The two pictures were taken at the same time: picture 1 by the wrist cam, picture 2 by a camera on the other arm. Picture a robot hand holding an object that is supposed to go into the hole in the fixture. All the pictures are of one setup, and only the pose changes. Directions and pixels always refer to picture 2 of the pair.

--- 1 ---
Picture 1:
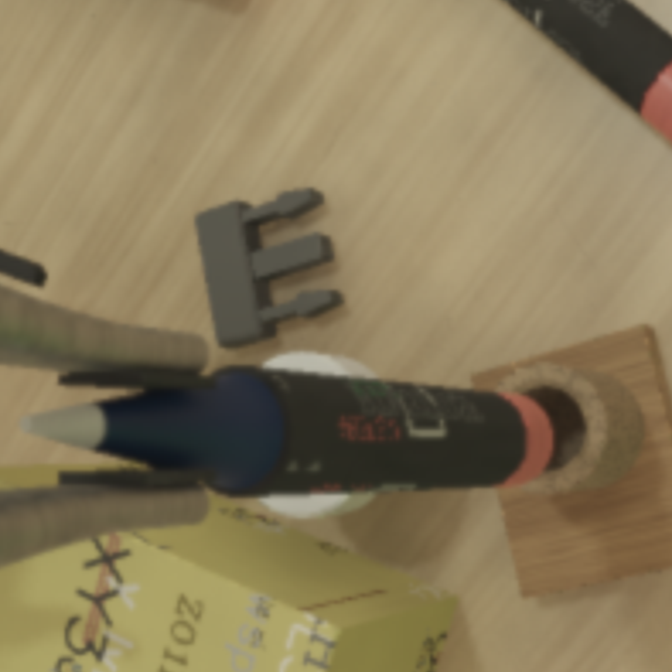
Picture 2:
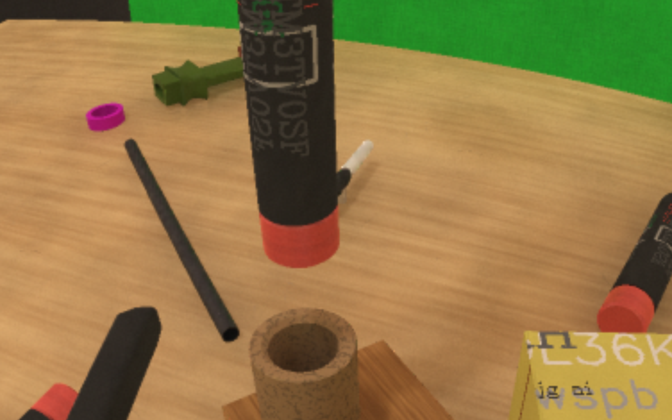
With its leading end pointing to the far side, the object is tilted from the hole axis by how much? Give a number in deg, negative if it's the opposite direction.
+4
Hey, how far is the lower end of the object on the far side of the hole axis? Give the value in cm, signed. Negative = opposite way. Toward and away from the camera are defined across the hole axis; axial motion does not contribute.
+0.37
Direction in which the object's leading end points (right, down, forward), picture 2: [-0.05, 0.67, 0.74]
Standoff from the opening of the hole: 2.78 cm

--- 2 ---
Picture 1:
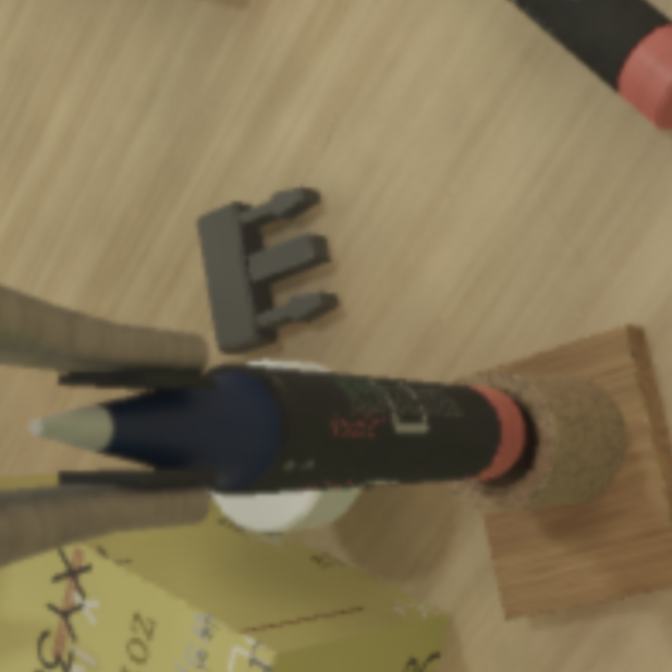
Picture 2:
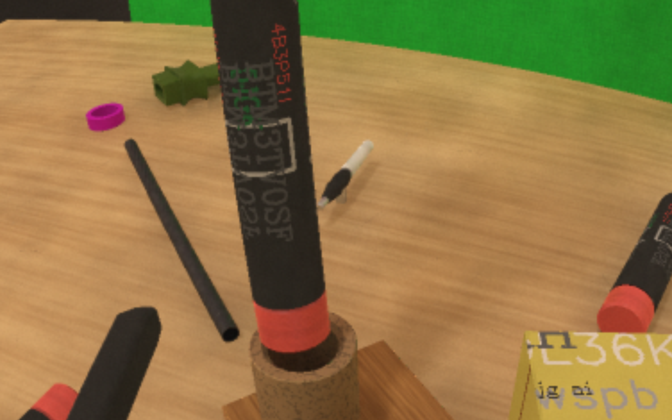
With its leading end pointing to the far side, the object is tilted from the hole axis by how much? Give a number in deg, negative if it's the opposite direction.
-9
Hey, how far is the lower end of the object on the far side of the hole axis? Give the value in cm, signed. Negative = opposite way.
-0.06
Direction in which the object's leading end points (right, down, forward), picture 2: [0.03, 0.81, 0.58]
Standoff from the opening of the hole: 0.35 cm

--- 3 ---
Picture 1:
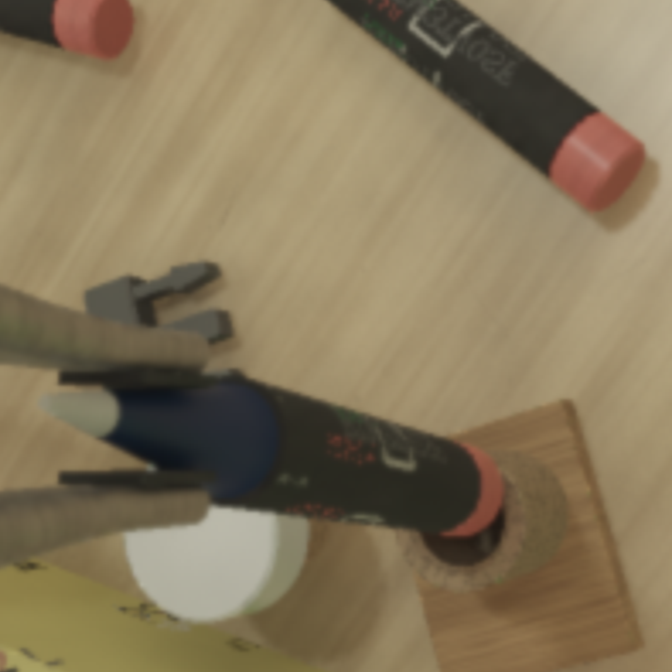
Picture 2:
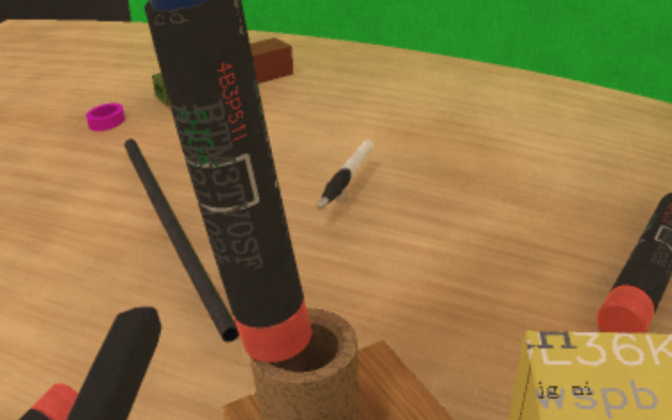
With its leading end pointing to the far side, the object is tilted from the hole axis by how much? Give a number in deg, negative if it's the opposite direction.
+1
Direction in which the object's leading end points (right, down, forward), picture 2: [0.06, 0.68, 0.73]
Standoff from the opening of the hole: 0.16 cm

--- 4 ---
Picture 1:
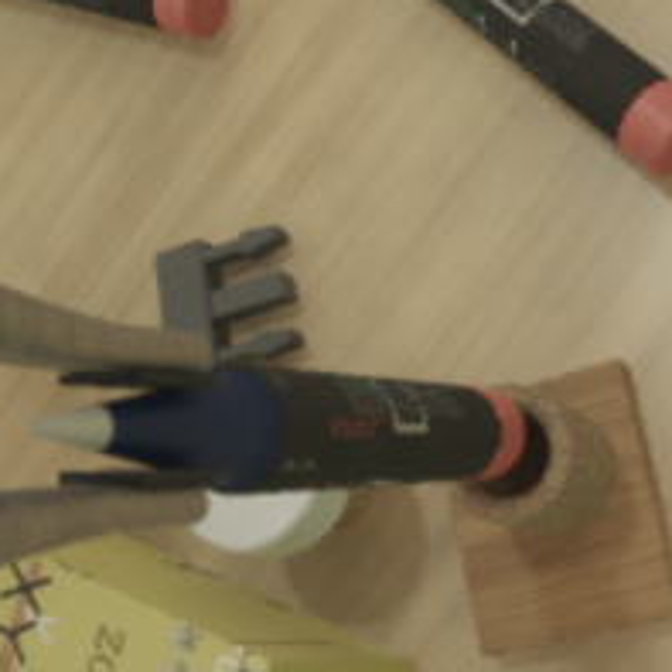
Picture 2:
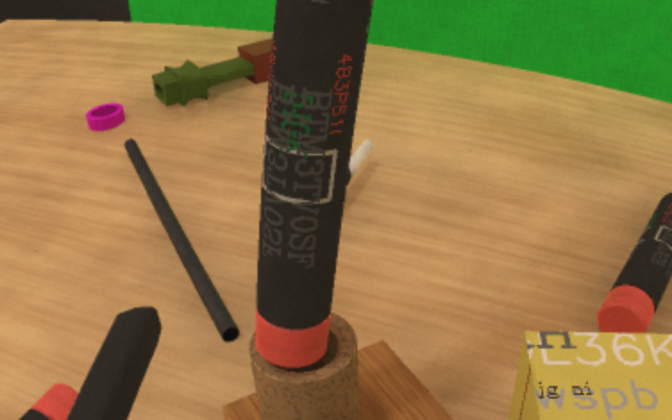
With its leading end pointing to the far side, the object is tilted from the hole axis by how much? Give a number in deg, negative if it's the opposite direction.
-1
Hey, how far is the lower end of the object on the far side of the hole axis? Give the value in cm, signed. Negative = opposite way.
-0.38
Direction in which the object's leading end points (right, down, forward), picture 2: [-0.17, 0.73, 0.66]
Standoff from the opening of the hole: 0.29 cm

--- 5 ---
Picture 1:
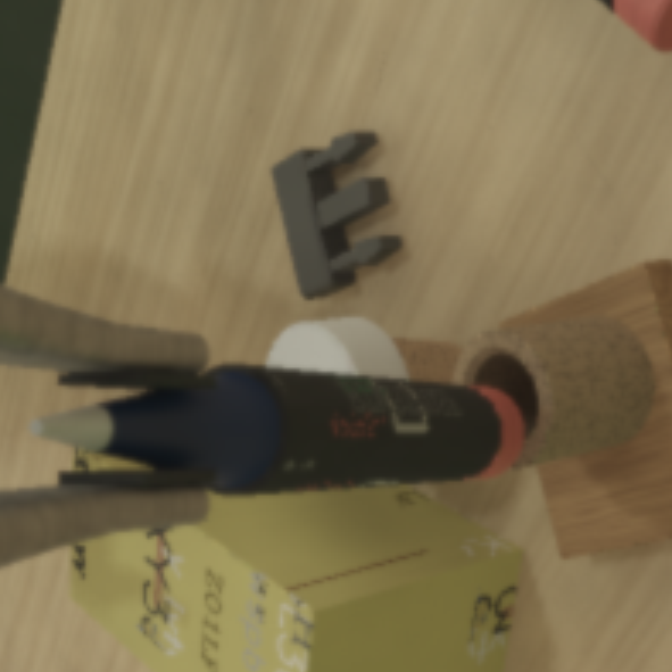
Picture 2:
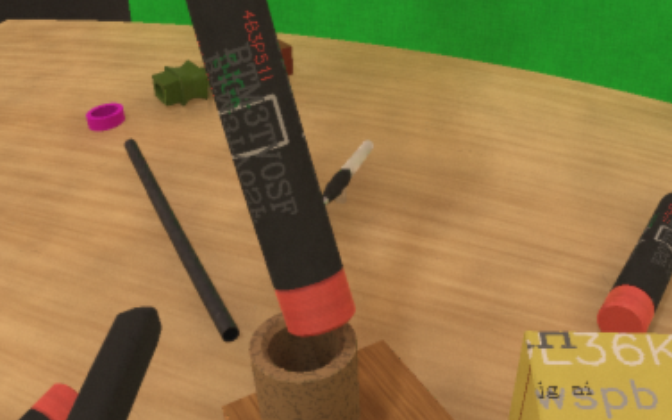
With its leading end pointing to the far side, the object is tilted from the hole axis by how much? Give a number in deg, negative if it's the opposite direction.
-22
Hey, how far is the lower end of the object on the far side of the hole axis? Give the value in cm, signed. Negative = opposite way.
+0.10
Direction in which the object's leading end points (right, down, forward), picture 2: [0.24, 0.88, 0.41]
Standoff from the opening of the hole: 0.54 cm

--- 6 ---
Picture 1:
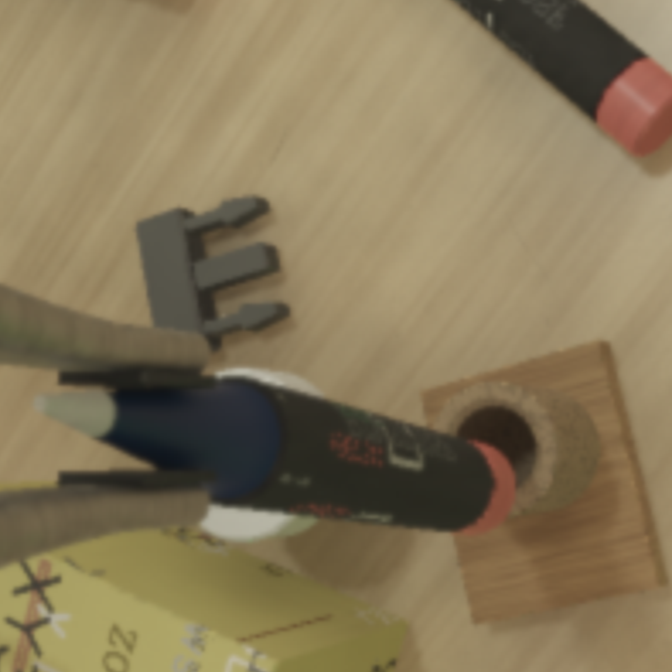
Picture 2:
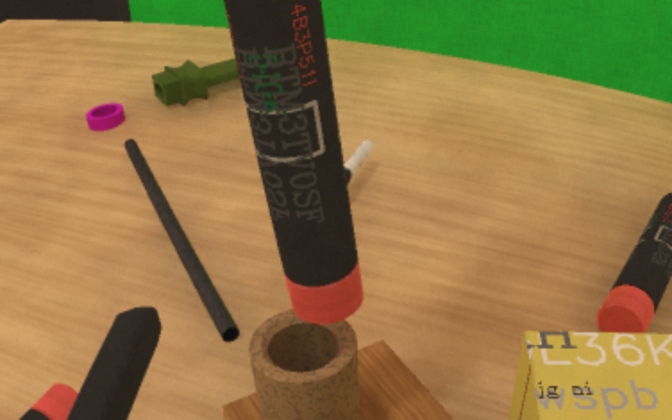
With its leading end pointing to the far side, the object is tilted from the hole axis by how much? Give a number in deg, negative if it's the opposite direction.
+1
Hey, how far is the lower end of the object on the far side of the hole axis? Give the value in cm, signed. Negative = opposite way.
+0.18
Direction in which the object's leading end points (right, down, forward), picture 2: [0.06, 0.68, 0.73]
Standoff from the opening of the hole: 1.14 cm
